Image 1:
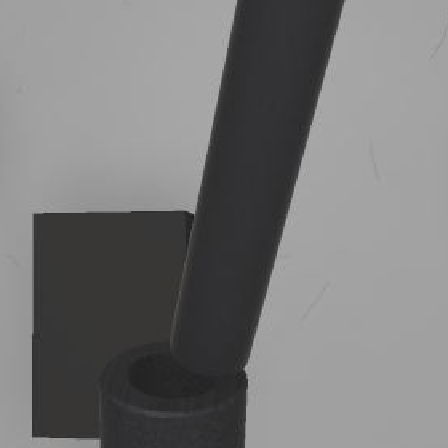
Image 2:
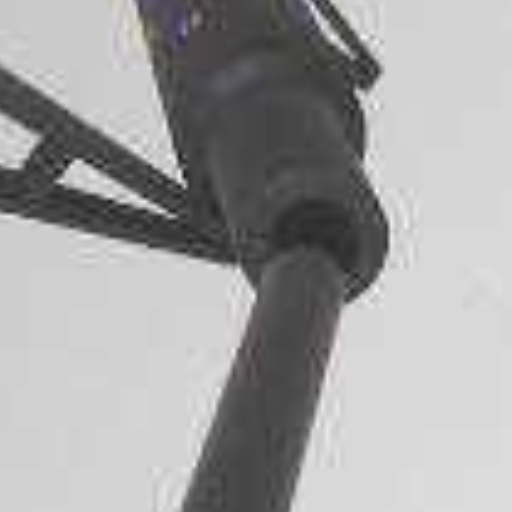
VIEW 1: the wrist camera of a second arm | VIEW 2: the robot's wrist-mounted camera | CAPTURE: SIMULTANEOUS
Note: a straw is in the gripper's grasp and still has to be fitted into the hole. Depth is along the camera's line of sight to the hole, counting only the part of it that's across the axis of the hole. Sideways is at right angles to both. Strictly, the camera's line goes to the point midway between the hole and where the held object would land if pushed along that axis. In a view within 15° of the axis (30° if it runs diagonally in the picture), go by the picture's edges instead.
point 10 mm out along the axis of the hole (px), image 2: [328, 278]
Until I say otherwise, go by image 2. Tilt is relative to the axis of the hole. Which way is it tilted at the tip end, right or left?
right
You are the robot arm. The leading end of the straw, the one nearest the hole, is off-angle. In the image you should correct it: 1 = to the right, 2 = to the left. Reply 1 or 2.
2
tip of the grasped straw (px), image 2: [304, 286]
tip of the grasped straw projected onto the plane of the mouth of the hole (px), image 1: [208, 369]
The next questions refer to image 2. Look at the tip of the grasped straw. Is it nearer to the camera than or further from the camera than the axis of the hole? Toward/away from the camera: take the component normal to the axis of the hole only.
further
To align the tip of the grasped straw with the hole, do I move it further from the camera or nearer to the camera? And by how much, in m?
nearer, 0.0030 m
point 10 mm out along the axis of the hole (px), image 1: [174, 288]
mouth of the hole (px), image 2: [314, 243]
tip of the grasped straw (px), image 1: [209, 349]
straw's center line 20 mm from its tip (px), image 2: [280, 365]
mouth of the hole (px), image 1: [173, 374]
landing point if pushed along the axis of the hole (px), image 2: [300, 278]
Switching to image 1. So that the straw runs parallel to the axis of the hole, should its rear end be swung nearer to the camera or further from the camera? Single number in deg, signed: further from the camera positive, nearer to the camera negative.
12
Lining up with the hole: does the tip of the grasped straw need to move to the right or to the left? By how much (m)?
left, 0.0038 m
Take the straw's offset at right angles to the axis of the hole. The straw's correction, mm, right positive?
-3.8 mm
